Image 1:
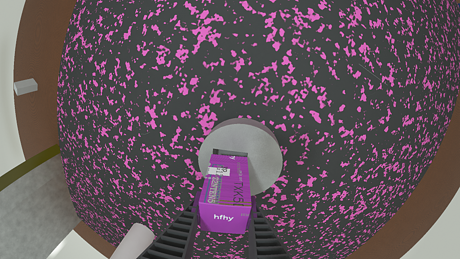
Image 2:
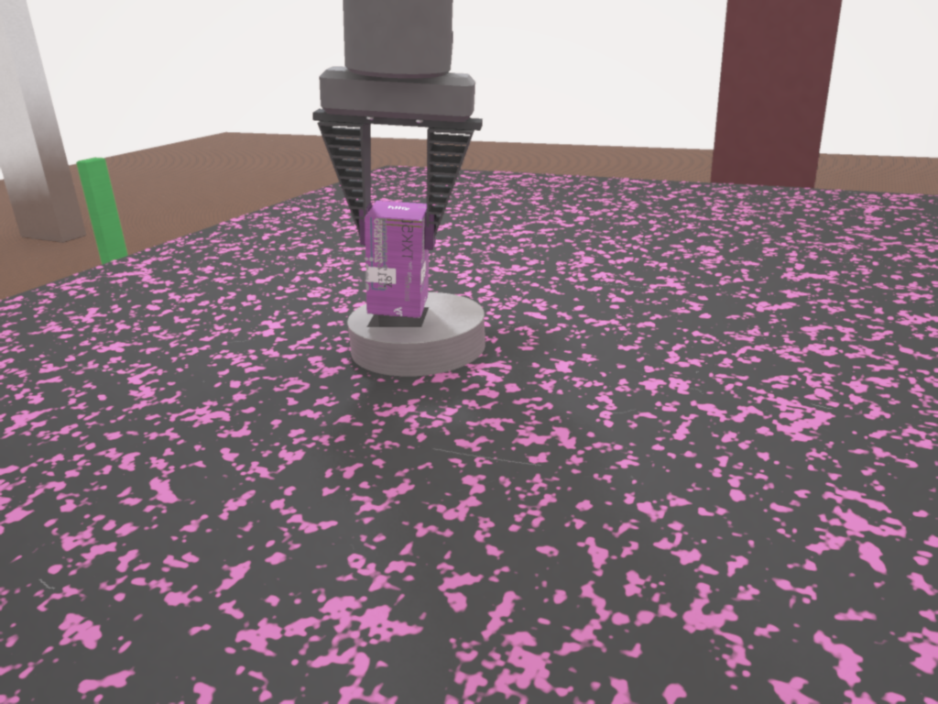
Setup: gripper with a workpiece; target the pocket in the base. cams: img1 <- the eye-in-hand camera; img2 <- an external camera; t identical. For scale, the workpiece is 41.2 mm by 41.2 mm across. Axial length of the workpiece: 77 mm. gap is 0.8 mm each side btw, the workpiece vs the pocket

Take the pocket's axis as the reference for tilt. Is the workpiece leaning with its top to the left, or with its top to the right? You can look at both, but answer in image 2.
Top to the right
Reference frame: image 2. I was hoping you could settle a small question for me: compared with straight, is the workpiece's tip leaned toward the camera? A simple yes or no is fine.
No
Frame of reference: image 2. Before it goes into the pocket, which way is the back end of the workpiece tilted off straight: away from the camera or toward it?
The back end is tilted 3° toward the camera.
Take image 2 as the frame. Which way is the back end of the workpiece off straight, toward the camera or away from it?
Toward the camera, by 3°.
